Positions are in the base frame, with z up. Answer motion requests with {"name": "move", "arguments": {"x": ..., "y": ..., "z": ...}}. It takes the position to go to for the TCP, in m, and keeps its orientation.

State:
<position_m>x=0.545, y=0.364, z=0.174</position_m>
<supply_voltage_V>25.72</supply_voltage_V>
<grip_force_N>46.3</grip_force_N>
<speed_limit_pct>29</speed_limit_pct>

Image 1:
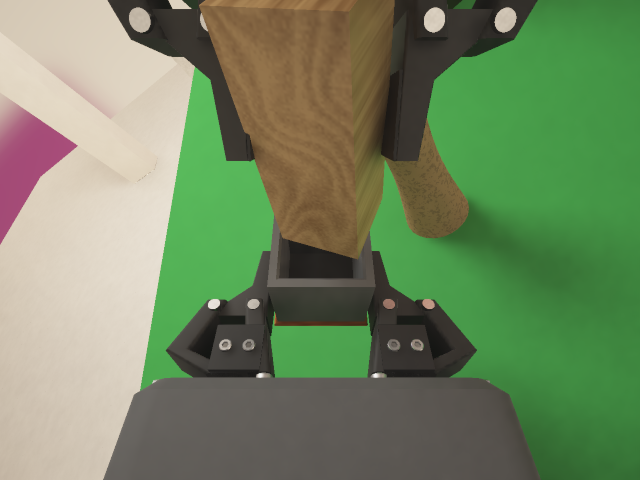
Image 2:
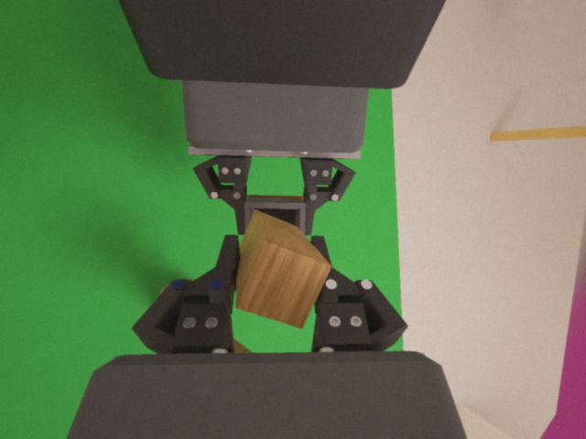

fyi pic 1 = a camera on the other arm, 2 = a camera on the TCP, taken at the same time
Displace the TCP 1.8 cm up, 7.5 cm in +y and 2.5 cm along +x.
{"name": "move", "arguments": {"x": 0.570, "y": 0.439, "z": 0.192}}
